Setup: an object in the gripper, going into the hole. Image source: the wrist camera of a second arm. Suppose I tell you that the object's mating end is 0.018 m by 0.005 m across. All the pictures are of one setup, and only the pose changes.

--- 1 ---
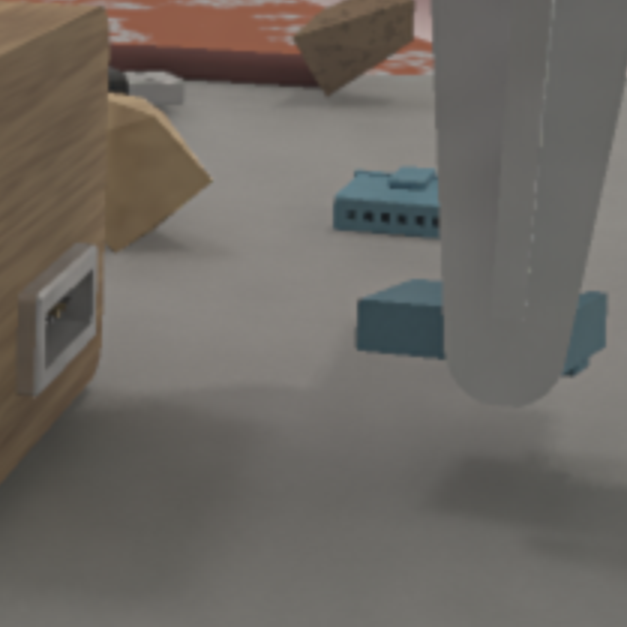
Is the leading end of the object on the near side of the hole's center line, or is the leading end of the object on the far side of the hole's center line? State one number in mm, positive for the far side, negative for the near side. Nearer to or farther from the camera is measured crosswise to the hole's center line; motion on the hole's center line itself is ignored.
5
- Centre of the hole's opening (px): [69, 317]
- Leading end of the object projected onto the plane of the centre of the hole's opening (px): [84, 288]

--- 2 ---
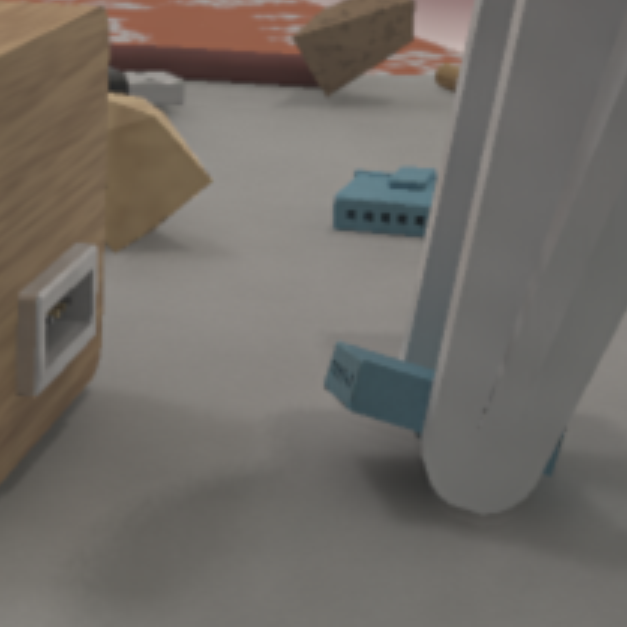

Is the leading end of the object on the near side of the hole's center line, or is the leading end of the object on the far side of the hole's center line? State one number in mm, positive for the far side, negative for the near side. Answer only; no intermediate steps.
2
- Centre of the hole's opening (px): [69, 317]
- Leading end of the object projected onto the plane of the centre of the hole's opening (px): [70, 350]

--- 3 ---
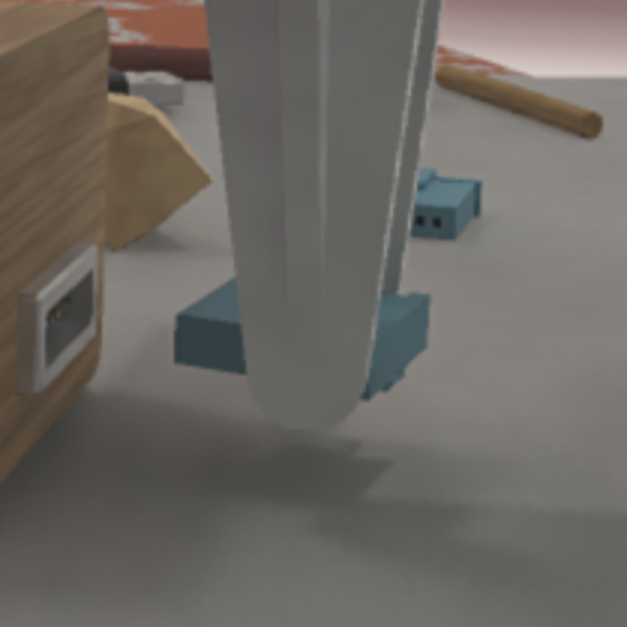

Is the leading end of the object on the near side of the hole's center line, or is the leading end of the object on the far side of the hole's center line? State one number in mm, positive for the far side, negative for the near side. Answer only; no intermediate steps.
4
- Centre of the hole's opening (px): [69, 317]
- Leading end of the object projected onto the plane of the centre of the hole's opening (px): [79, 304]

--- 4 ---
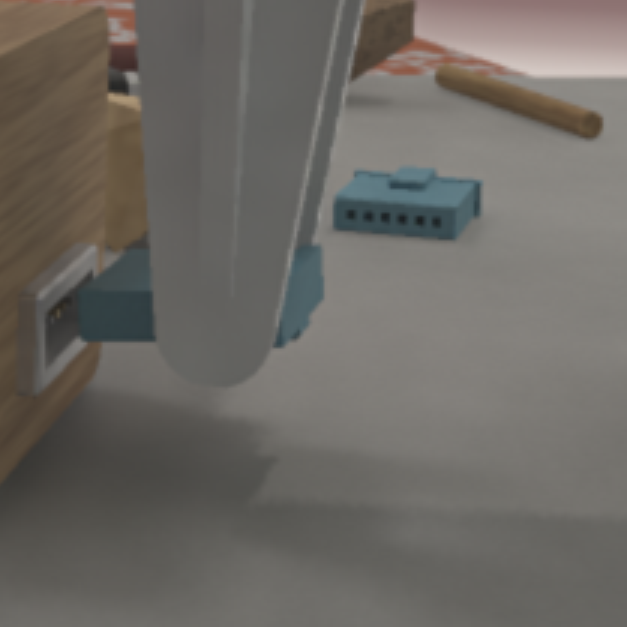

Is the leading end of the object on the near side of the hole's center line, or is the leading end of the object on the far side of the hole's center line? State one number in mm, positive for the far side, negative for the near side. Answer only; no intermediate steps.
-1
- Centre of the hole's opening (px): [69, 317]
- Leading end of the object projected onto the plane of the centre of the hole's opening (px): [69, 290]

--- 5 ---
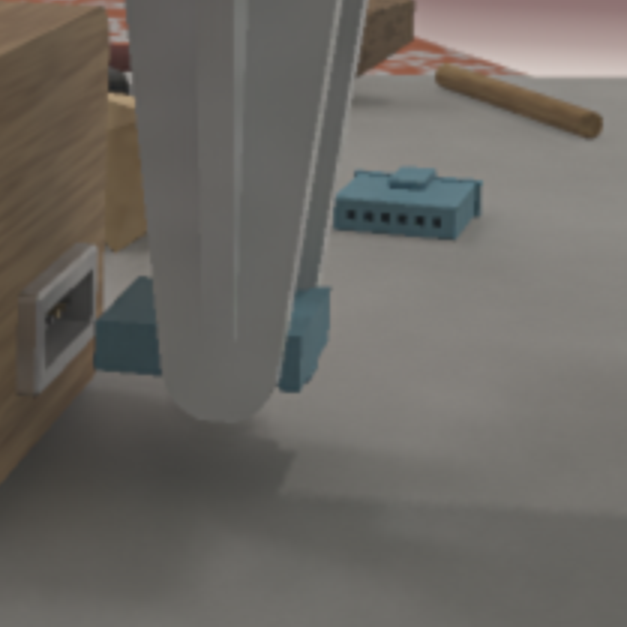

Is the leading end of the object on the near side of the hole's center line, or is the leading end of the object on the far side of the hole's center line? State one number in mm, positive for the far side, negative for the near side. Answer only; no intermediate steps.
0
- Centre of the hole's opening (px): [69, 317]
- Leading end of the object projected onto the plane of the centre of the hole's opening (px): [69, 317]

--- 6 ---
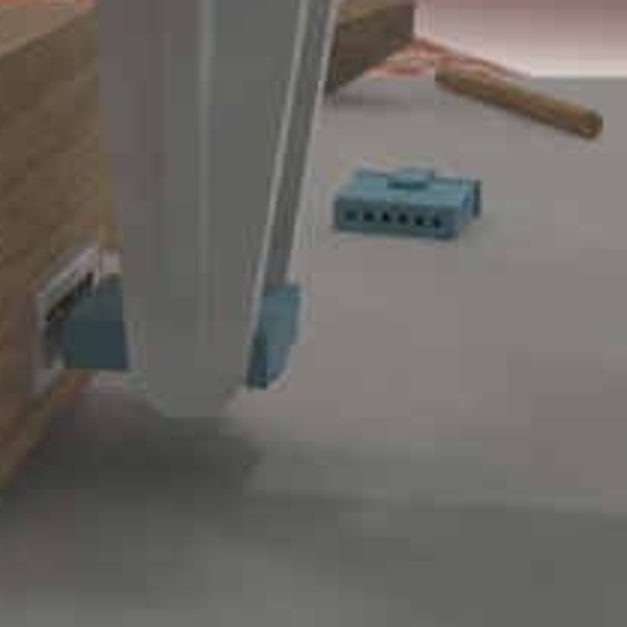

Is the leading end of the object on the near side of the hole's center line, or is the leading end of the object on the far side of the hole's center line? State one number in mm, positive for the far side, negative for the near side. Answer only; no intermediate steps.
0
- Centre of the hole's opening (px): [69, 317]
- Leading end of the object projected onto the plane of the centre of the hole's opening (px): [70, 316]

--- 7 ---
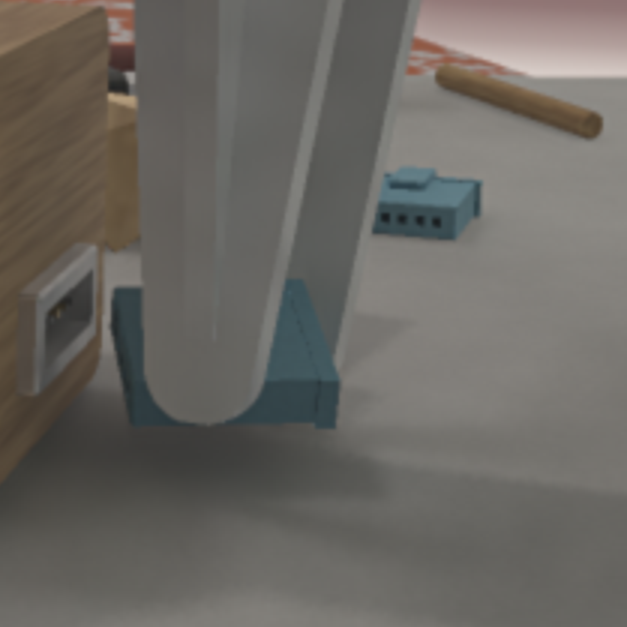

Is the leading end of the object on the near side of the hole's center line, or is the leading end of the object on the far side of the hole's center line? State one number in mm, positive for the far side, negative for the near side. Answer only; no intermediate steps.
1
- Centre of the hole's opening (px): [69, 317]
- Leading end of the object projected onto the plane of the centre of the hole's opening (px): [69, 350]

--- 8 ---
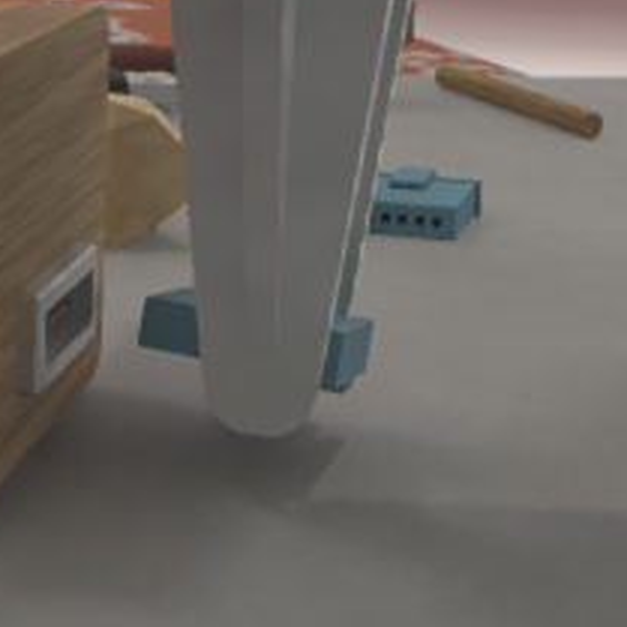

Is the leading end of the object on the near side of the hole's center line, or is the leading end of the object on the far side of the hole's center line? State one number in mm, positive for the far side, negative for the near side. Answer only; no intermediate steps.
6
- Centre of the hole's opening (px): [69, 317]
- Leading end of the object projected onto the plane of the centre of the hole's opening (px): [85, 308]
